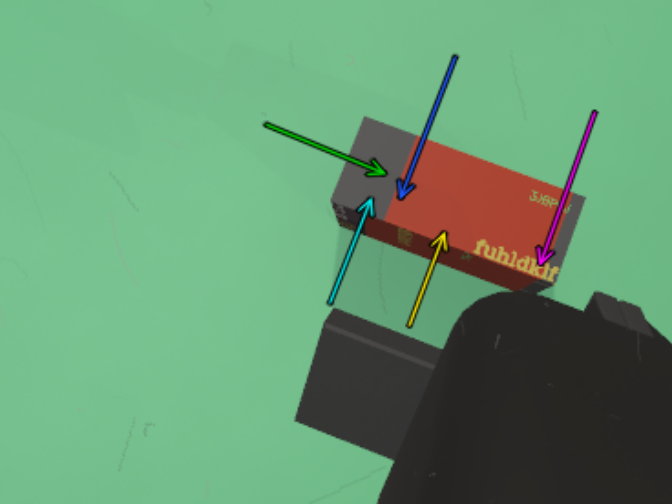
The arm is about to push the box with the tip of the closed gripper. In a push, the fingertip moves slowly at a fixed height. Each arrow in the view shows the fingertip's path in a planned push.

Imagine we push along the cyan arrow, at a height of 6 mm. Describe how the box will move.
It slides, and turns clockwise by about 20° (seen from above).
